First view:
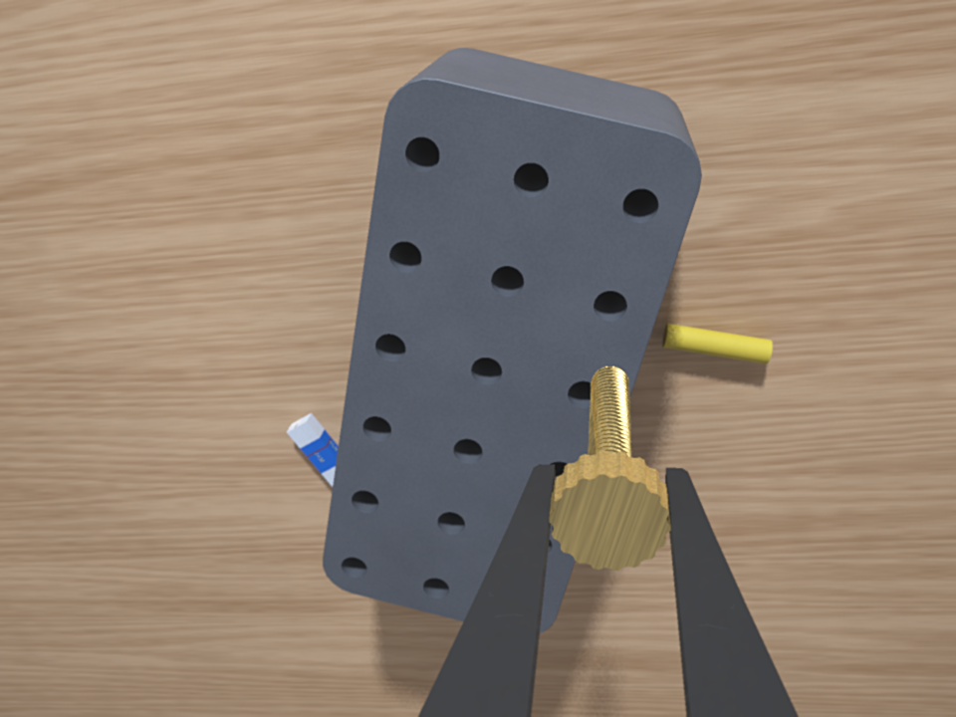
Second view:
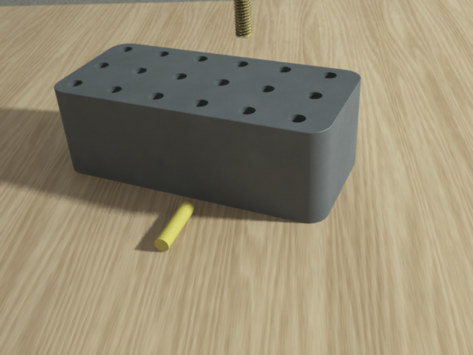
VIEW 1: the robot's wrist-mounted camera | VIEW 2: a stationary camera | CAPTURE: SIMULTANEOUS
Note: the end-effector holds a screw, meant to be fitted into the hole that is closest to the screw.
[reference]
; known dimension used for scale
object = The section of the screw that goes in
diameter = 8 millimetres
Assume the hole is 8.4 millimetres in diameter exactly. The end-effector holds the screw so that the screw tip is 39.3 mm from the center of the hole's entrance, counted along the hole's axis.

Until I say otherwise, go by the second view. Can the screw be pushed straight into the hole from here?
Yes. It's lined up and straight, so guide it straight in.
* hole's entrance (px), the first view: [610, 306]
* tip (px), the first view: [610, 381]
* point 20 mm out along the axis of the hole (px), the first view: [610, 341]
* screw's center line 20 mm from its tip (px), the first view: [609, 432]
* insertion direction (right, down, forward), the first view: [0.14, -0.46, 0.88]
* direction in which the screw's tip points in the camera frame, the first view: [0.14, -0.45, 0.88]
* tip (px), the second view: [243, 35]
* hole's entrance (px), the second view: [247, 110]
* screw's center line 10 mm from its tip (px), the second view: [242, 13]
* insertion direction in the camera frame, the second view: [0.05, 0.82, 0.56]
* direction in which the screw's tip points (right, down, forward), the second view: [0.05, 0.83, 0.56]
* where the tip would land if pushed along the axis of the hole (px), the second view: [247, 110]
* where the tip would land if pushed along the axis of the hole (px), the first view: [610, 306]
